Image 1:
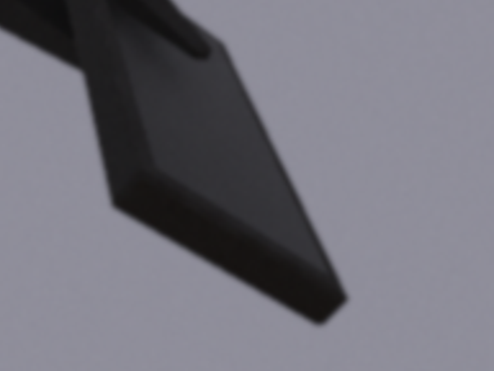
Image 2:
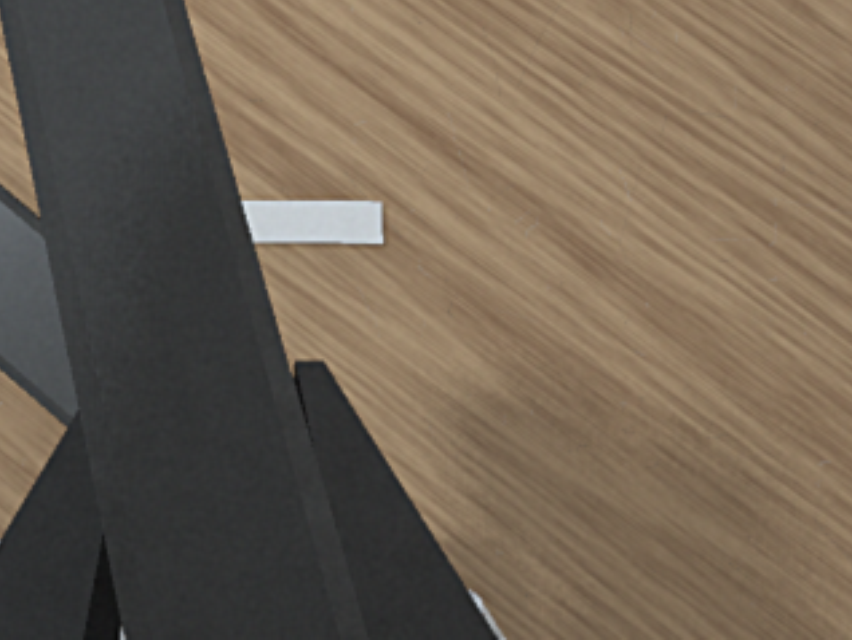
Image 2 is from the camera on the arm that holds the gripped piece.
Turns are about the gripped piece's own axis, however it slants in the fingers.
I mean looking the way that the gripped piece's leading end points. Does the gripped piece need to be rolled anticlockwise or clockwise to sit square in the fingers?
Clockwise
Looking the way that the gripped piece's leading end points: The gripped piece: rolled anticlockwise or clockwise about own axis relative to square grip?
Anticlockwise
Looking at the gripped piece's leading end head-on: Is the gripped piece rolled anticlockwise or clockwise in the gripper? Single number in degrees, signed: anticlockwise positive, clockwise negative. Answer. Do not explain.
-15
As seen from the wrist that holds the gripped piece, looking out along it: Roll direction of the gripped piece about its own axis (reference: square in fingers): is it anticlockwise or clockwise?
Anticlockwise
